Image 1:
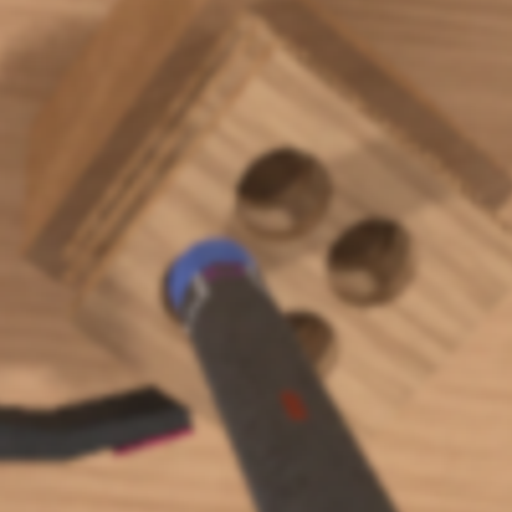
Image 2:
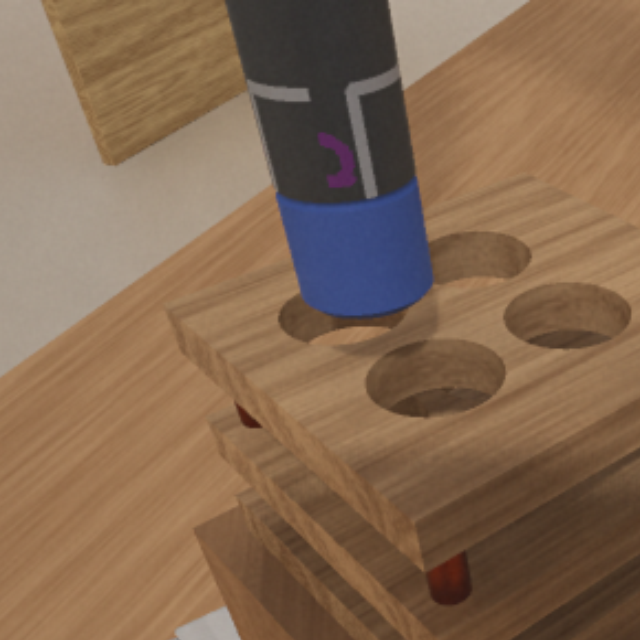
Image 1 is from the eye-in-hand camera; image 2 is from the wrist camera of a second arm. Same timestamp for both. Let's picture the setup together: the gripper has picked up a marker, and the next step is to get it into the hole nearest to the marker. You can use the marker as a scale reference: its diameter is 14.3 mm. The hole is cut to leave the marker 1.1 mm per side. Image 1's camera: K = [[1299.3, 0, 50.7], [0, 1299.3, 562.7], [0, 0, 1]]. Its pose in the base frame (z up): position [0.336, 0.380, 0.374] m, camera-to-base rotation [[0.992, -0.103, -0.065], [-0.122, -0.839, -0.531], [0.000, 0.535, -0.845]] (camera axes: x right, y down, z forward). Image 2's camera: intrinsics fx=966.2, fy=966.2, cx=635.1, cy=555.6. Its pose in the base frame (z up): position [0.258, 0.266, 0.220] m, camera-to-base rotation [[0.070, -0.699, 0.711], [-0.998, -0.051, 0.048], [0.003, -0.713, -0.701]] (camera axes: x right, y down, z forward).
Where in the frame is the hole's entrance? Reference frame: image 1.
(206, 290)
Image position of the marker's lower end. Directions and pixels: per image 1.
(212, 278)
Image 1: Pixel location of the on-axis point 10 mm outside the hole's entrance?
(212, 311)
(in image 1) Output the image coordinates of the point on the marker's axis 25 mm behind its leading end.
(237, 332)
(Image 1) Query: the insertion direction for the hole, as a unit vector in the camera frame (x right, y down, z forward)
[0.00, -0.53, 0.85]
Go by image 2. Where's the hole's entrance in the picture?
(436, 376)
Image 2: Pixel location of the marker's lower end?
(369, 292)
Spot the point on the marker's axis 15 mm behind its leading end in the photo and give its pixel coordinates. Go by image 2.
(340, 154)
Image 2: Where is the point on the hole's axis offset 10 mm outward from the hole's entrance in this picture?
(423, 299)
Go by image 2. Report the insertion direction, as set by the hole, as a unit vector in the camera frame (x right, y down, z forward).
[0.00, 0.71, 0.70]
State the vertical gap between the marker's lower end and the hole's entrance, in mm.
10.5
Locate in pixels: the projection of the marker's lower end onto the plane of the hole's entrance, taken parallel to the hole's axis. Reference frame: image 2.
(386, 372)
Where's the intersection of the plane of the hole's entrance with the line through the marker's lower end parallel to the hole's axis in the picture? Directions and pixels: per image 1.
(205, 257)
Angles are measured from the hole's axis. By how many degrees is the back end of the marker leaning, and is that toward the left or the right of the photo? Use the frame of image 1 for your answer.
3°, toward the right.
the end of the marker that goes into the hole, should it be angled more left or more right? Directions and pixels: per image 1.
right
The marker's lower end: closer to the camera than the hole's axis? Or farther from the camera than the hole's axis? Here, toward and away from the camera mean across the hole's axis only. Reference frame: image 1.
Closer
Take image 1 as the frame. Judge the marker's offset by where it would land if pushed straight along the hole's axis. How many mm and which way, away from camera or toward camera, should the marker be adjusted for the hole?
5.8 mm away from the camera.
